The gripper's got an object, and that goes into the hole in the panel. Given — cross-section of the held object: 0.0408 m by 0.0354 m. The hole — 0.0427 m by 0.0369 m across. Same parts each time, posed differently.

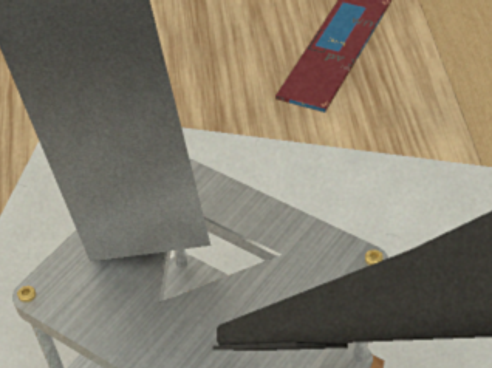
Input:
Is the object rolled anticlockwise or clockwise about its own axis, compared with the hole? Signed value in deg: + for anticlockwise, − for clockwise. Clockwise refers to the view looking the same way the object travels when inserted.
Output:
-23.0
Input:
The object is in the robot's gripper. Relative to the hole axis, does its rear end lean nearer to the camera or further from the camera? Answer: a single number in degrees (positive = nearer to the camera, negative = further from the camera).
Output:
-4.0
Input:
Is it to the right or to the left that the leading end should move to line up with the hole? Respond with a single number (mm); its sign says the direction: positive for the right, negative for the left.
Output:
16.2
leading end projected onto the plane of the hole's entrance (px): (152, 233)

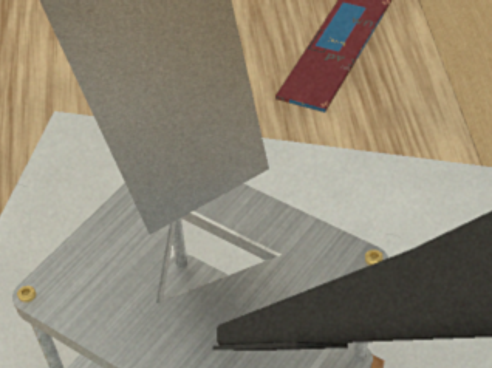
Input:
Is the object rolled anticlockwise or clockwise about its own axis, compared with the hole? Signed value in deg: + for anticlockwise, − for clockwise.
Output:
2.4
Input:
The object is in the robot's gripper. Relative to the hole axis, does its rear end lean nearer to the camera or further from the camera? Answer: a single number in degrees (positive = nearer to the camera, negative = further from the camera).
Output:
6.2
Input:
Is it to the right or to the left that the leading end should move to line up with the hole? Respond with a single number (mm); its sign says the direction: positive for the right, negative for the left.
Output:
0.7
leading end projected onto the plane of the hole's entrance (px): (201, 246)

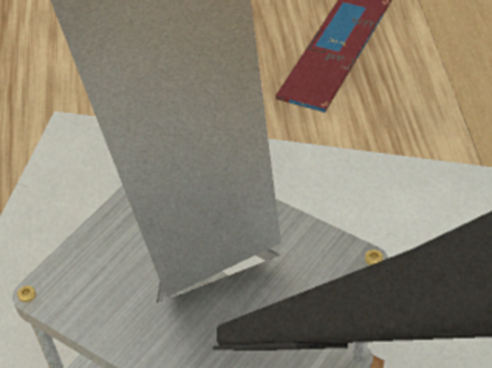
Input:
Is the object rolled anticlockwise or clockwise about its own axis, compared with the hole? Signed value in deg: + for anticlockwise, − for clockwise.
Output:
0.0
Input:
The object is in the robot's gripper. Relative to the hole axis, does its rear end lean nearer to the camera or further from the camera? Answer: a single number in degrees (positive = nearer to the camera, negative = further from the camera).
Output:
8.0
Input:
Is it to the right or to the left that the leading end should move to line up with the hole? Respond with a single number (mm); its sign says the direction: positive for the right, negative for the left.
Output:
-2.1
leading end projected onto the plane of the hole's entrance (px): (210, 257)

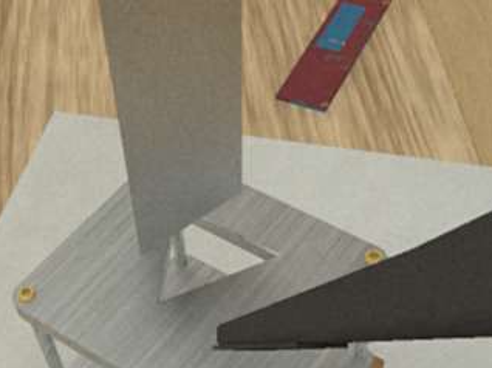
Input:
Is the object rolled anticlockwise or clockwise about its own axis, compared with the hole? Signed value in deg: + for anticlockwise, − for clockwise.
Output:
15.3
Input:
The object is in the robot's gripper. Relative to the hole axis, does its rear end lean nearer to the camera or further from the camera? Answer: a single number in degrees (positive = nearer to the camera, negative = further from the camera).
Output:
2.8
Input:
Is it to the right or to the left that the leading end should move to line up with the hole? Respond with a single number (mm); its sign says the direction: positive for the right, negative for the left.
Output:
8.9
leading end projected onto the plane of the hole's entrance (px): (175, 240)

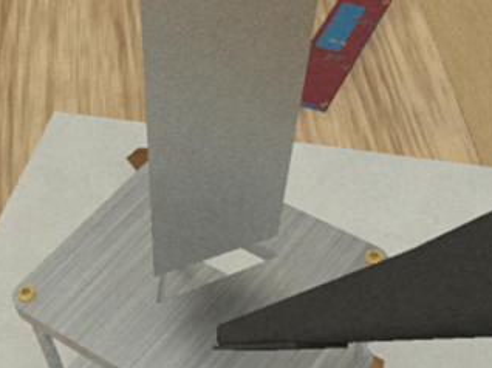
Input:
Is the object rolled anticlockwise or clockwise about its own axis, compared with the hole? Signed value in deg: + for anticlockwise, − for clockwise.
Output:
-0.7
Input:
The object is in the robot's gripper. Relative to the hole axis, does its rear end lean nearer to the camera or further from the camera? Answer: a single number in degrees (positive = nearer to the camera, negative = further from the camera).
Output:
6.5
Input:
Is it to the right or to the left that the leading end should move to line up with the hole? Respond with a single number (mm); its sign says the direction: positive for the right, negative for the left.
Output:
-0.2
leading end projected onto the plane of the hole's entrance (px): (206, 269)

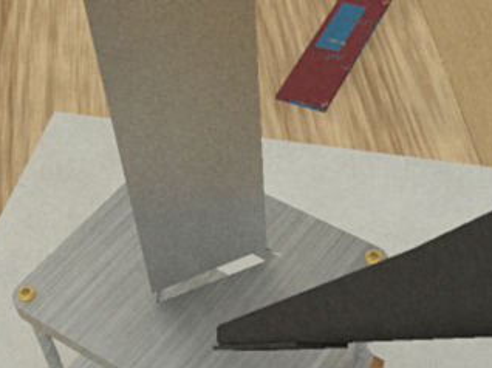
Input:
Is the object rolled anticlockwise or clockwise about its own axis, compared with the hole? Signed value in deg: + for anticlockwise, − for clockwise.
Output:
0.0
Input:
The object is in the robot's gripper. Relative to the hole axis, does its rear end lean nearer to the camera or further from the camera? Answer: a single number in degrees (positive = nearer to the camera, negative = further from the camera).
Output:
-0.3
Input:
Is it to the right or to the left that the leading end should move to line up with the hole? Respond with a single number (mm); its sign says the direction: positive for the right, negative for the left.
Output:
2.4
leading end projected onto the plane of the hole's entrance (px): (196, 252)

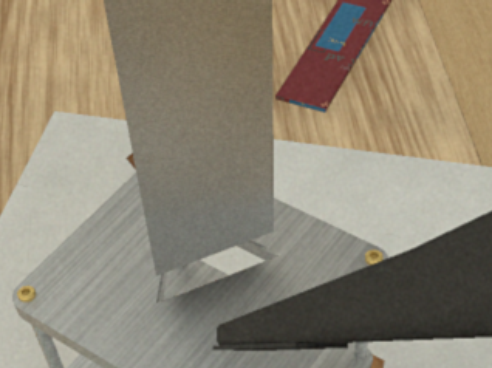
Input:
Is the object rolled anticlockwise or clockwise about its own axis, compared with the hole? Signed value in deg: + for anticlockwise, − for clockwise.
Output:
0.0
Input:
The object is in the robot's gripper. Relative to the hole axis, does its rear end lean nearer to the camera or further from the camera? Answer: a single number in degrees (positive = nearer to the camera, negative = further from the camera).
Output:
0.0
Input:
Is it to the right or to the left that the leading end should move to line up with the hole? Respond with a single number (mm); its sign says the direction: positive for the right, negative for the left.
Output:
0.0
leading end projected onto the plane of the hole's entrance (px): (203, 251)

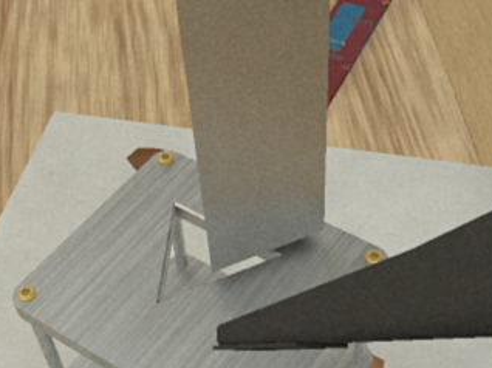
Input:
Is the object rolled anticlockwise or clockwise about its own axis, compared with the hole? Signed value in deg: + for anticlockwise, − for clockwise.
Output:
0.0
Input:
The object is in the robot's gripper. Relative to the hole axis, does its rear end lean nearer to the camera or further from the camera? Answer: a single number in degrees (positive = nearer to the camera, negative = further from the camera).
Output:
-2.9
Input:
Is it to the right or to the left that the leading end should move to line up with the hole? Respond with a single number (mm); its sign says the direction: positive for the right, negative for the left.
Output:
-17.1
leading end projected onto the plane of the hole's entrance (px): (253, 235)
